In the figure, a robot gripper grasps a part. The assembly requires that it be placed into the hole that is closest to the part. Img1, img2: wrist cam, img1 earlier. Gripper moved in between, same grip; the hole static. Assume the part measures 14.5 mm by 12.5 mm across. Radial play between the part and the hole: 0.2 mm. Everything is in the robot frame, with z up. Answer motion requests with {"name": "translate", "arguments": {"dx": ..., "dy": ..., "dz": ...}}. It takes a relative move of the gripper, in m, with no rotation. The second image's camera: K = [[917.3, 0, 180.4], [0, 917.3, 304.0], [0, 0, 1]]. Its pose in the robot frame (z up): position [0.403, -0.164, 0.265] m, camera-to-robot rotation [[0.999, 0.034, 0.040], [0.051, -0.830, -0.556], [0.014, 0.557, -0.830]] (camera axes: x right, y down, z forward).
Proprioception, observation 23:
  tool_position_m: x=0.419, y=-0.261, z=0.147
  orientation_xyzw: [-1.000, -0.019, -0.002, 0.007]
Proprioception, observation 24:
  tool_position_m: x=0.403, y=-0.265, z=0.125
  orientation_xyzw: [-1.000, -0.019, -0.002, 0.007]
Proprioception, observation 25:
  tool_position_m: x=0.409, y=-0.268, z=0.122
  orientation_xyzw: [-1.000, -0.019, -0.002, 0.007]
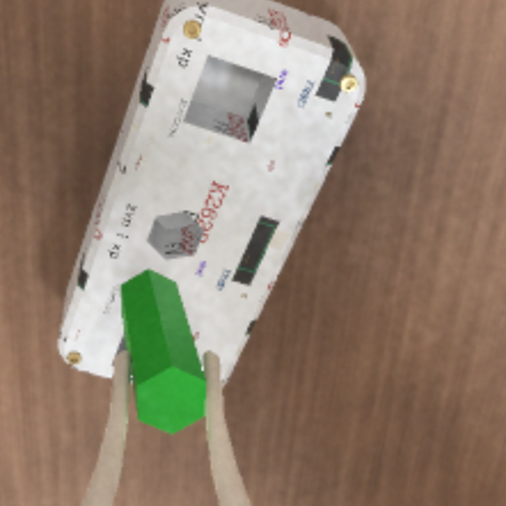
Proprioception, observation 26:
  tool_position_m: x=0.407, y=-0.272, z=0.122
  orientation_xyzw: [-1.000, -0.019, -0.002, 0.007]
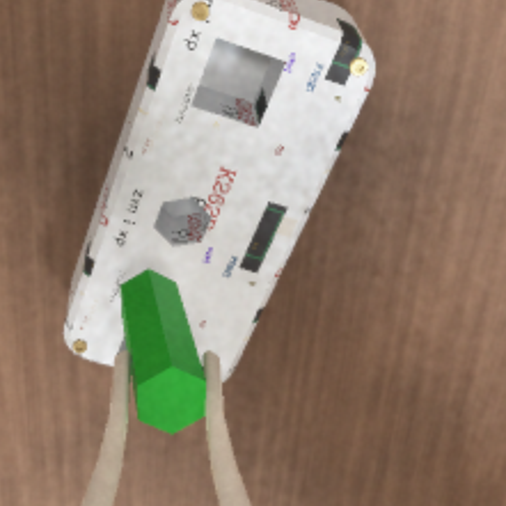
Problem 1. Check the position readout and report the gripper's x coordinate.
0.407

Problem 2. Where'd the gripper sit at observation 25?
x=0.409, y=-0.268, z=0.122

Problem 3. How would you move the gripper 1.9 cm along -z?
{"name": "translate", "arguments": {"dx": 0.000, "dy": 0.000, "dz": -0.019}}
